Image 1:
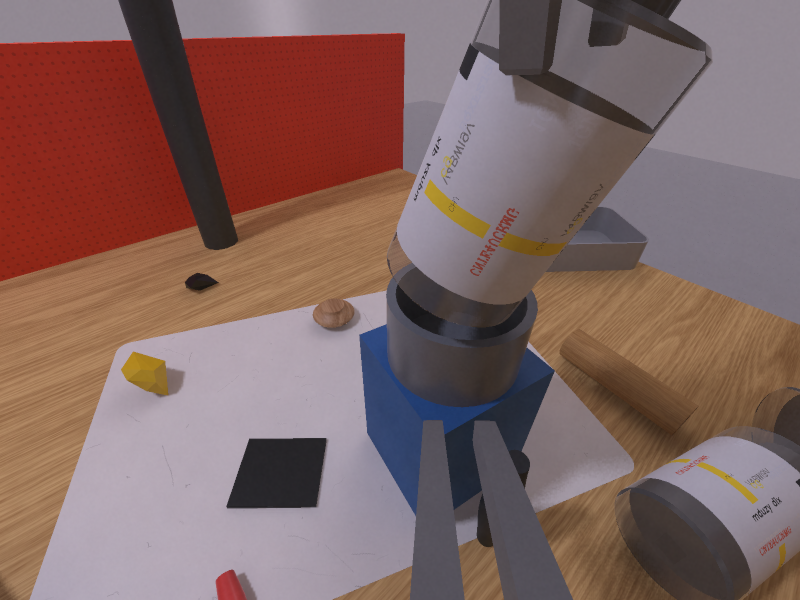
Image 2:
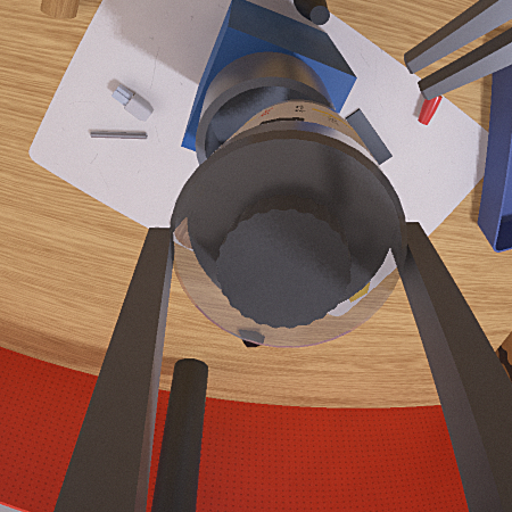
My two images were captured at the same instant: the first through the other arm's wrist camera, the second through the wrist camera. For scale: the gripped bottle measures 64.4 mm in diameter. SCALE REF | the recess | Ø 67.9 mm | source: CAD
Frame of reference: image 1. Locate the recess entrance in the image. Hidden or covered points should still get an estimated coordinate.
(460, 294)
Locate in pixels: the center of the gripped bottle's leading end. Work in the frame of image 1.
(450, 277)
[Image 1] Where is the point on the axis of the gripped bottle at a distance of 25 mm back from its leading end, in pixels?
(475, 234)
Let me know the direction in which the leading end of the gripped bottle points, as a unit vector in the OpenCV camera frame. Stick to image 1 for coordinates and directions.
[-0.33, 0.69, 0.64]
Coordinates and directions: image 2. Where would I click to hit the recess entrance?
(270, 147)
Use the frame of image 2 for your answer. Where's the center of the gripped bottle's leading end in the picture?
(297, 165)
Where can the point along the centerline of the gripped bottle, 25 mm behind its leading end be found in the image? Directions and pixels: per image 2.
(296, 177)
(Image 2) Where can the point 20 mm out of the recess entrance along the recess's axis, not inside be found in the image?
(271, 167)
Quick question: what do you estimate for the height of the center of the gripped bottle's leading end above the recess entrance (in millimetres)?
17
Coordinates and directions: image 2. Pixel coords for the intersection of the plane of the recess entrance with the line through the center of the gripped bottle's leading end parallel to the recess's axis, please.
(294, 148)
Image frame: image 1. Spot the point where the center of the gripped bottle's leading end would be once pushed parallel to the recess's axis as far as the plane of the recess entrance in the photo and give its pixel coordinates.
(447, 305)
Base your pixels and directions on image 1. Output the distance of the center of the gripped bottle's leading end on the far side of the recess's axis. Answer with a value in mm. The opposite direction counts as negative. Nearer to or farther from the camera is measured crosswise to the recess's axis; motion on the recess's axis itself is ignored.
-11
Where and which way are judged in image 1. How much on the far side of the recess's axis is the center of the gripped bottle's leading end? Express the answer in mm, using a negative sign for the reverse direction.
-11
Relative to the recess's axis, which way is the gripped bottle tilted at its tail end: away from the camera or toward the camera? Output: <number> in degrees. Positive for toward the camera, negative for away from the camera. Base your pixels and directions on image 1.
1
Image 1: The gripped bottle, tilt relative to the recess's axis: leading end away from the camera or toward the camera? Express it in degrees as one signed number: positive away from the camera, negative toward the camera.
1
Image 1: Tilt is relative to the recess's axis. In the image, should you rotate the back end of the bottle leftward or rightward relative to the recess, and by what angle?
Leftward, 19°
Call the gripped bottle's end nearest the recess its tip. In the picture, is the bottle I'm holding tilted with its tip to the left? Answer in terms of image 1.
Yes
